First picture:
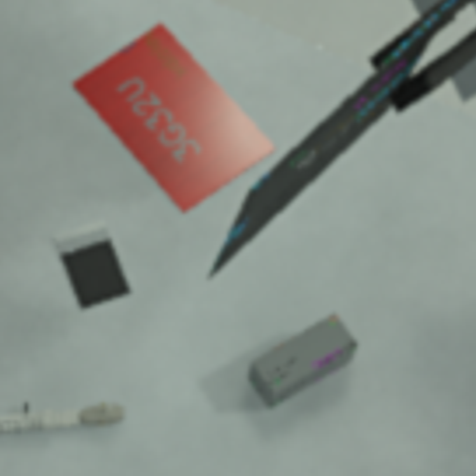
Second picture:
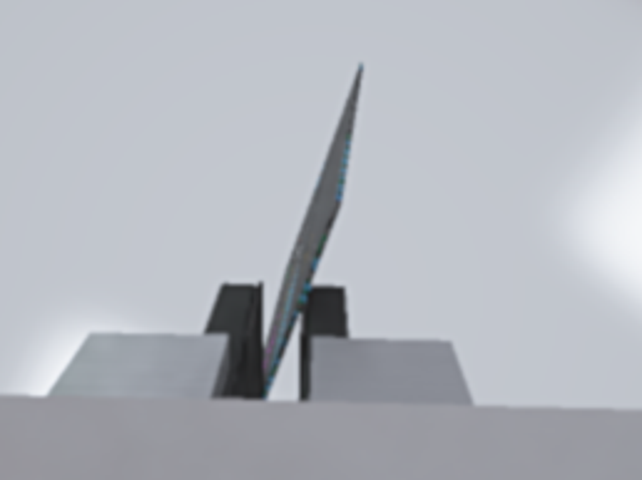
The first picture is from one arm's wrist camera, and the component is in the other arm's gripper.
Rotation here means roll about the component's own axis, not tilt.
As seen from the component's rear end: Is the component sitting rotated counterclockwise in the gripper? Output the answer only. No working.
no

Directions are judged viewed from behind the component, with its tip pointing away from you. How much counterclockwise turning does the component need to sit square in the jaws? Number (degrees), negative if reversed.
18

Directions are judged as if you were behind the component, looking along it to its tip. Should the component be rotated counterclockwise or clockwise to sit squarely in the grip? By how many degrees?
18° counterclockwise

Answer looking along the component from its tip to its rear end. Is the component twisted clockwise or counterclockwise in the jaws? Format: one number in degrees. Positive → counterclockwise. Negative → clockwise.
18
